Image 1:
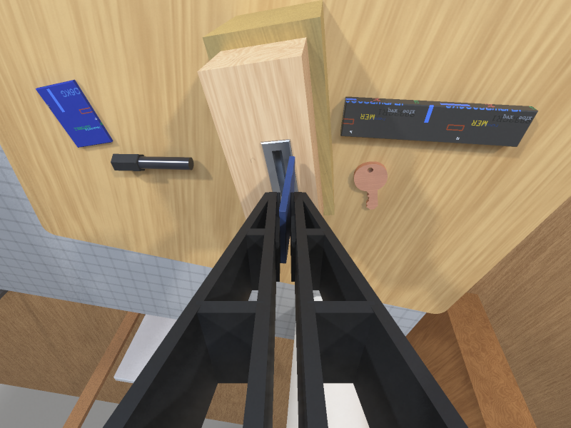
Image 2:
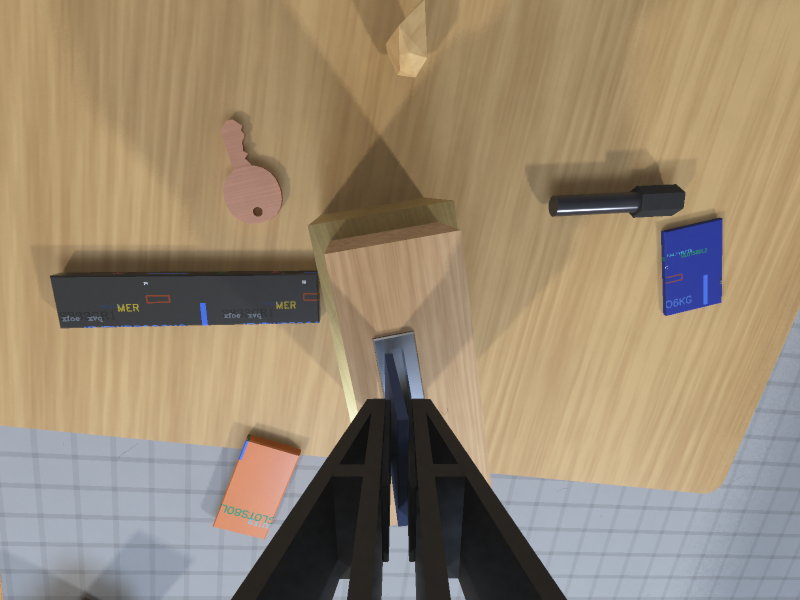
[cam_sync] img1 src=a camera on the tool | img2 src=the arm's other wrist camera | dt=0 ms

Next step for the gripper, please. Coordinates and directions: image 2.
Turn the held SD card 9° anticlockwise, as seen from its tail end. Shift the held SD card 4.0 mm to the right and 1.0 mm away from the viewer. Then guide it straight in.
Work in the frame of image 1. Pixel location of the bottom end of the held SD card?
(292, 182)
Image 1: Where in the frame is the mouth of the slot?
(282, 178)
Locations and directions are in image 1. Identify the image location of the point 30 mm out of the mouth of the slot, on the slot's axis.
(271, 229)
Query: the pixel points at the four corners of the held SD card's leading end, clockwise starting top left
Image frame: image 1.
(289, 155), (295, 156), (294, 205), (289, 205)
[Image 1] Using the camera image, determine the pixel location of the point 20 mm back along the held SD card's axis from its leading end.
(286, 215)
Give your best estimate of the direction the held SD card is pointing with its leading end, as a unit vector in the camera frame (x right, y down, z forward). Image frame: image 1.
[0.11, -0.65, 0.75]
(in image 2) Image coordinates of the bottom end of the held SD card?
(388, 395)
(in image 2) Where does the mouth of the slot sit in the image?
(403, 392)
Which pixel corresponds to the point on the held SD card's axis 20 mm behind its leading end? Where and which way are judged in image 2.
(396, 438)
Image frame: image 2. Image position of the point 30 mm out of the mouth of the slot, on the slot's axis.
(421, 461)
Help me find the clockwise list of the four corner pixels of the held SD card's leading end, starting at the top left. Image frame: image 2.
(384, 353), (392, 353), (393, 434), (385, 435)
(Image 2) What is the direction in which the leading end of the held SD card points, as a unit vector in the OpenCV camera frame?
[-0.11, -0.26, 0.96]
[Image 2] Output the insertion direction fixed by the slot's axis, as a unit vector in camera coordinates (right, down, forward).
[-0.11, -0.26, 0.96]
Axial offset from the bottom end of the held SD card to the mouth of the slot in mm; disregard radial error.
1.8 mm
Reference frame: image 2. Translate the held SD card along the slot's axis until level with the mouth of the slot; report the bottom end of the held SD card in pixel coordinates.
(388, 392)
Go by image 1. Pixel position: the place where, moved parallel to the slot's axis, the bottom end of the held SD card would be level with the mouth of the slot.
(292, 179)
